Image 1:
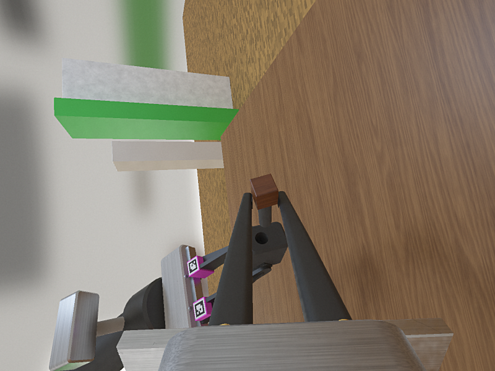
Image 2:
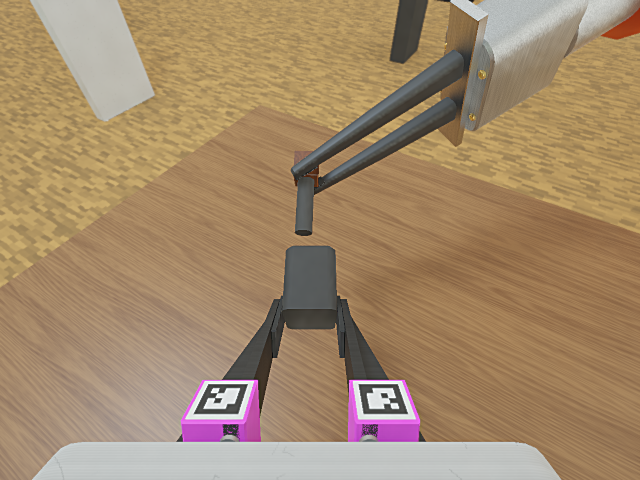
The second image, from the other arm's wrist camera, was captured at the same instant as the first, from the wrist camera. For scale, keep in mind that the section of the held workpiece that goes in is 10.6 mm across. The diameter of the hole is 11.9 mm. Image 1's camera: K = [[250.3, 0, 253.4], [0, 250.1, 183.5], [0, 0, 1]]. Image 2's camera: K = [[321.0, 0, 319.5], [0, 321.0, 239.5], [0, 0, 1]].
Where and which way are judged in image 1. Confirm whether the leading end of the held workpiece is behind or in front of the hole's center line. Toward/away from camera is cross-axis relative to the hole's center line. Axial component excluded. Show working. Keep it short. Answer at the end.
Image 1: tip at [265, 221], hole at [261, 238]
Image 2: tip at [303, 233], hole at [312, 255]
Let g be the gap along the axis, d the offset away from image 1's camera, and s the offset to the right in image 1
s ≈ -0.9 mm
In image 1 it looks 13.9 mm out along the axis: 0.5 g + 0.87 d = 13.9
In image 2 it looks 13.5 mm out along the axis: 0.89 g - 0.26 d - 0.39 s = 13.5
Solving: g = 16.6 mm, d = 6.4 mm
Answer: behind

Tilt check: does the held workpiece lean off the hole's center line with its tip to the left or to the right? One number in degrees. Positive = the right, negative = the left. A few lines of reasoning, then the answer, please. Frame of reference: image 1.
Tip at [265, 221]
50 mm back along its center line: [263, 187]
If it were straight, that would be at [275, 183]
The difference has a component of 10.2 px to the left
At about 1.45 px/mm, that's 10.2 / 1.45 = 7.0 mm
Its back end leans asin(7.0 / 50) = 8° that way, so its tip points to the right
Answer: 8

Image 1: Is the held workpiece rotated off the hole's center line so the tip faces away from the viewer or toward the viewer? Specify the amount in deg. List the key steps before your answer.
Tip at [265, 221]
50 mm back along its center line: [263, 187]
If it were straight, that would be at [275, 183]
The difference has a component of 6.7 px toward the viewer
At about 1.07 px/mm, that's 6.7 / 1.07 = 6.3 mm
Its back end leans asin(6.3 / 50) = 7° that way, so its tip points away from the viewer
Answer: away, 7°
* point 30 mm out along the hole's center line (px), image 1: [266, 219]
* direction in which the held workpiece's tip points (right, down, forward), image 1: [0.05, 0.59, 0.80]
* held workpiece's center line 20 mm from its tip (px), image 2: [305, 203]
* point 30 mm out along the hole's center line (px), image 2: [313, 212]
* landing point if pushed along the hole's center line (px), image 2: [302, 257]
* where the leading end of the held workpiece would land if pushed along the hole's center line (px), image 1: [262, 231]
